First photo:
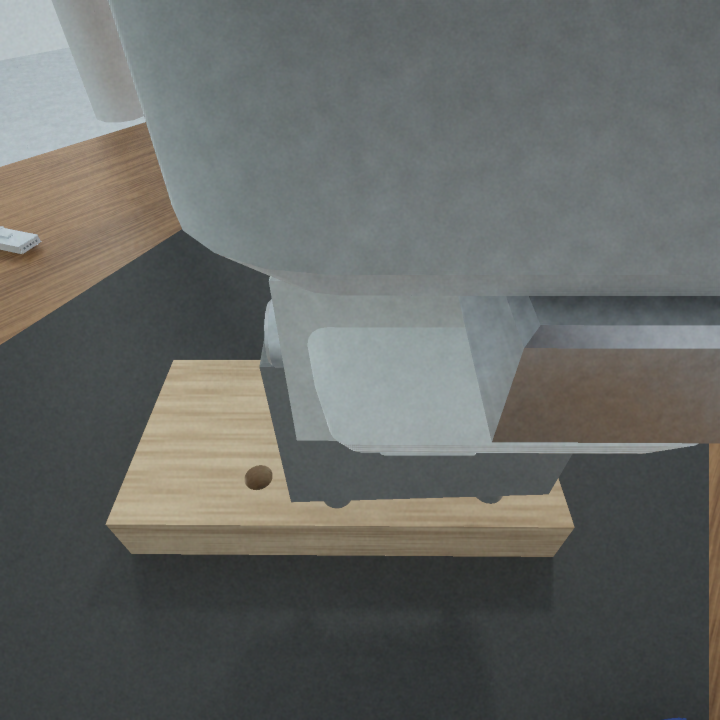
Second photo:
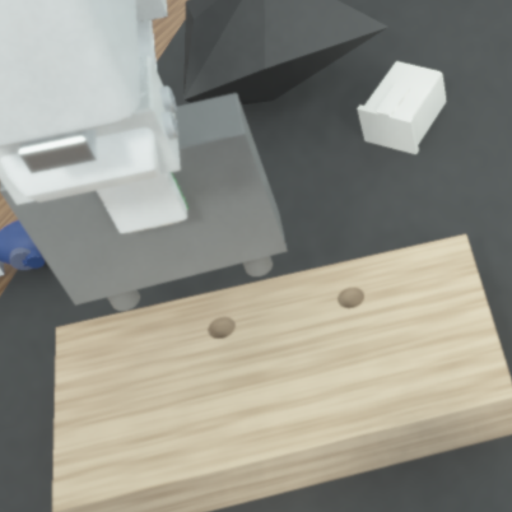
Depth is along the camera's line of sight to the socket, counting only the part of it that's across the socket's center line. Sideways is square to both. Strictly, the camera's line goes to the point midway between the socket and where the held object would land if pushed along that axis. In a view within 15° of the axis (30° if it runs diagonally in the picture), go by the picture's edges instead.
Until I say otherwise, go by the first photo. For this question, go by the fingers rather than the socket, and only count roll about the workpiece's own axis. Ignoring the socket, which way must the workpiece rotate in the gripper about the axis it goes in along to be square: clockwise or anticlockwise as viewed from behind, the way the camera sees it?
clockwise
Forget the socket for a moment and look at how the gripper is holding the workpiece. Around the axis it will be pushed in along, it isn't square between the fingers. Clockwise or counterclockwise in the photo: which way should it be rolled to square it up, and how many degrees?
clockwise, 2 degrees
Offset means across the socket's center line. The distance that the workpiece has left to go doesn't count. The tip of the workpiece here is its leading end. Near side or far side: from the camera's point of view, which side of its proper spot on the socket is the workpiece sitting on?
Near side
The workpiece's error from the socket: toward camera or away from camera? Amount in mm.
Toward camera, 10 mm.
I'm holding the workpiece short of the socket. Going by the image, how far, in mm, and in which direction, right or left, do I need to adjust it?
23 mm, left
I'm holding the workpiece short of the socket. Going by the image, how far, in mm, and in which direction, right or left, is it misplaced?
23 mm, right
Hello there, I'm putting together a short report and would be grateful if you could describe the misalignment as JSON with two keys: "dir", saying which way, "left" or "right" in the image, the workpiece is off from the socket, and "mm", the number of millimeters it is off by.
{"dir": "right", "mm": 23}
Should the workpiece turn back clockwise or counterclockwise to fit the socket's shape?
clockwise
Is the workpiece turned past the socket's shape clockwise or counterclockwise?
counterclockwise
